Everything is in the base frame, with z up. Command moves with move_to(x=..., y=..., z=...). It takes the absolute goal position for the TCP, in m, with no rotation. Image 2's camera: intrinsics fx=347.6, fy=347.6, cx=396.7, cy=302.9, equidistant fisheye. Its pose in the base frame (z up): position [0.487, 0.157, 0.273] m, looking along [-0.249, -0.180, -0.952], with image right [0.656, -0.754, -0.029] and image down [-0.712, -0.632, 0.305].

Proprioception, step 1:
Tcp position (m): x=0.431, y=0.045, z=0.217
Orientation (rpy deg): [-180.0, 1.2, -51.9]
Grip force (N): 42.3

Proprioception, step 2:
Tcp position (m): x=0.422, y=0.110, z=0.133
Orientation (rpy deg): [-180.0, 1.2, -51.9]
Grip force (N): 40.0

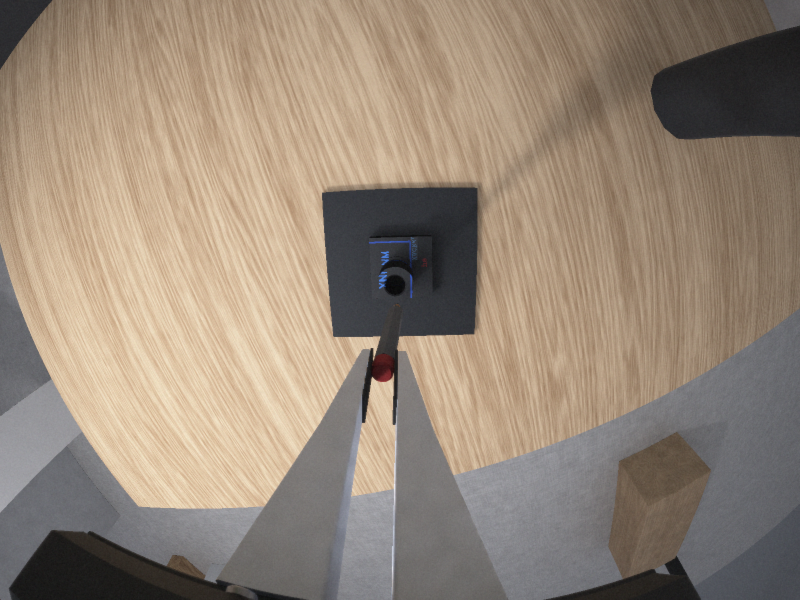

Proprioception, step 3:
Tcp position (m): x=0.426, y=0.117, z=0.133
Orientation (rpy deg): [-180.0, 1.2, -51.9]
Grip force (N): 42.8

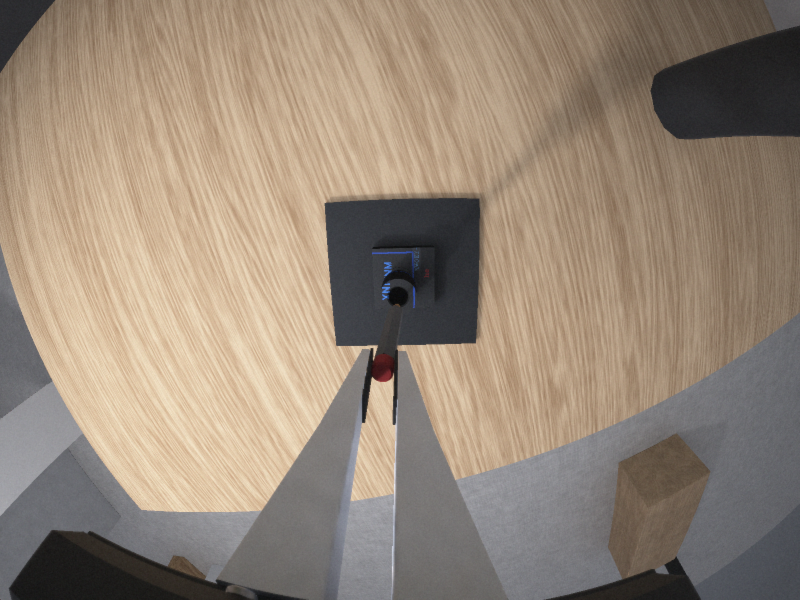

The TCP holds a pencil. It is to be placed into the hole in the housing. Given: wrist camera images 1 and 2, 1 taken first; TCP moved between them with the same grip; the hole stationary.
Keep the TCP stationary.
move_to(x=0.426, y=0.117, z=0.133)
